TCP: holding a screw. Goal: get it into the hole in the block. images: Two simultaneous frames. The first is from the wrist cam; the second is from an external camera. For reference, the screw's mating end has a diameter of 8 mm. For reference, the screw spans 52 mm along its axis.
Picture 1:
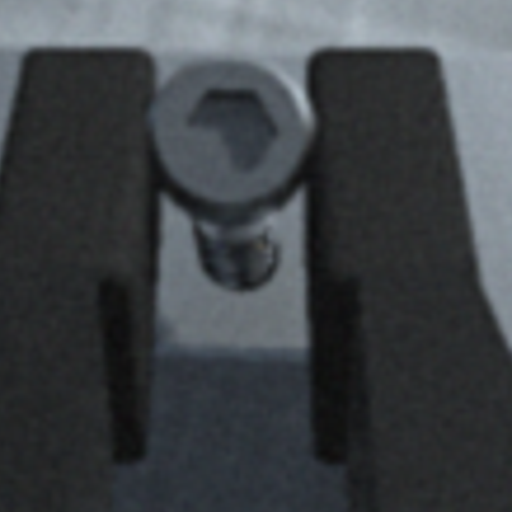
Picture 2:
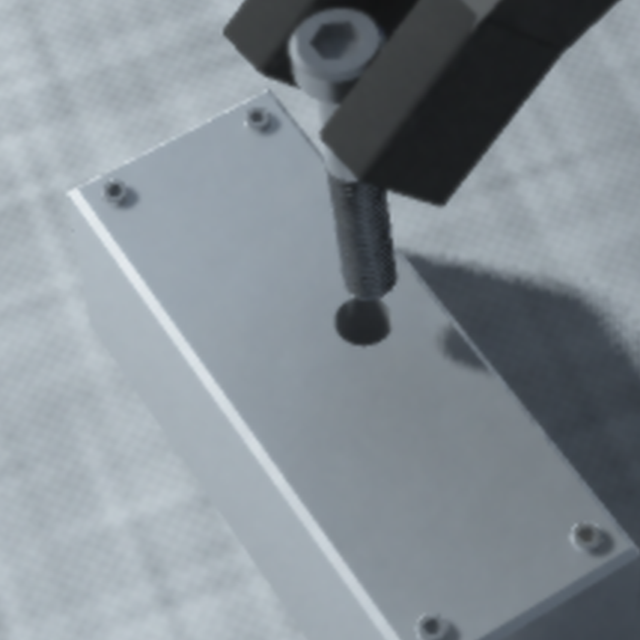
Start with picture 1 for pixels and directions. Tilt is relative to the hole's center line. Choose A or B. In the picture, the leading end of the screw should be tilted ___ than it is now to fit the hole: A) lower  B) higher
B
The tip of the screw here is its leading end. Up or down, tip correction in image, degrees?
Up 2°
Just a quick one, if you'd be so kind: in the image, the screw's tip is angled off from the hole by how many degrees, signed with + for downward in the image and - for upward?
+2°
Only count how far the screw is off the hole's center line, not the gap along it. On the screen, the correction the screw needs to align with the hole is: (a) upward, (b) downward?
(a) upward
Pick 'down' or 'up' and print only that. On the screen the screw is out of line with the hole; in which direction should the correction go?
up
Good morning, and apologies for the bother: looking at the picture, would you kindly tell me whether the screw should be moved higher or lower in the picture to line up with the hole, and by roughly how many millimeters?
Higher, by 1 mm
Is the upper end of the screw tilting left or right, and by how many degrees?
Right, 4 degrees
